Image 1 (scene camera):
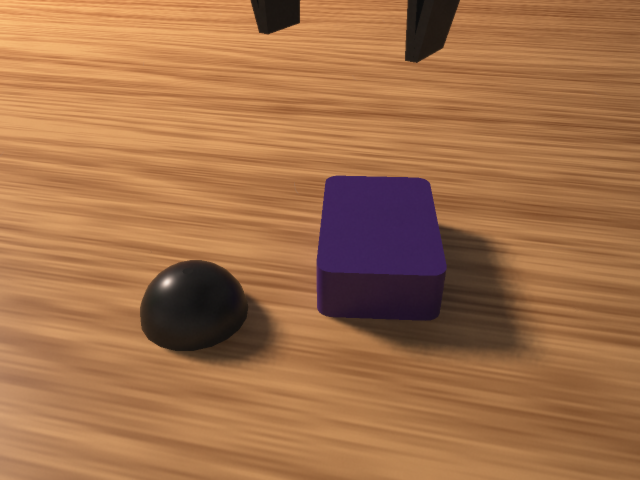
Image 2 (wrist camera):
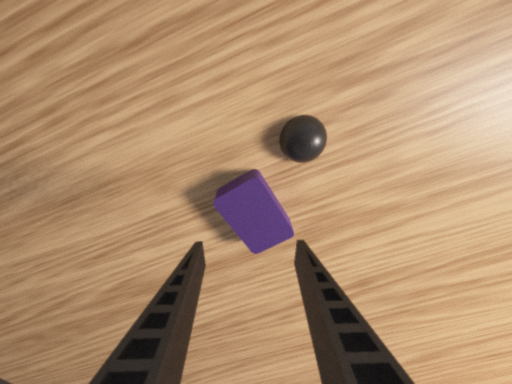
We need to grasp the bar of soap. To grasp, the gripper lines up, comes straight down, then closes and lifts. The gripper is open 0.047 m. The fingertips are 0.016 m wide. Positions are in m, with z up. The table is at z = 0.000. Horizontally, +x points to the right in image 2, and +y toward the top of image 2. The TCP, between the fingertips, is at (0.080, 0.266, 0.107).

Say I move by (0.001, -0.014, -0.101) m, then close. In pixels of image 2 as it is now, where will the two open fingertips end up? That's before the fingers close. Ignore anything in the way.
(226, 190) and (274, 190)

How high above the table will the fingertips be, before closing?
0.006 m

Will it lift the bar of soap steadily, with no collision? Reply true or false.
false

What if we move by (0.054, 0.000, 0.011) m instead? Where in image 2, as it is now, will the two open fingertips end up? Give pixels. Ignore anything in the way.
(314, 267) and (410, 265)

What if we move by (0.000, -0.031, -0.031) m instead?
(217, 256) and (283, 255)
